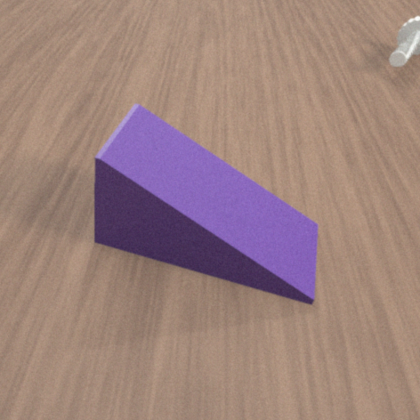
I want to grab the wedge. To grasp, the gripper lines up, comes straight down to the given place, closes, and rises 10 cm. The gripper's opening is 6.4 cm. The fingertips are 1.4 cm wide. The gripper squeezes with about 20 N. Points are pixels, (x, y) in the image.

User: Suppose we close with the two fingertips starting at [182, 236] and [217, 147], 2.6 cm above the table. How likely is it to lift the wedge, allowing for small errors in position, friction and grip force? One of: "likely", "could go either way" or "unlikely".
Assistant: likely
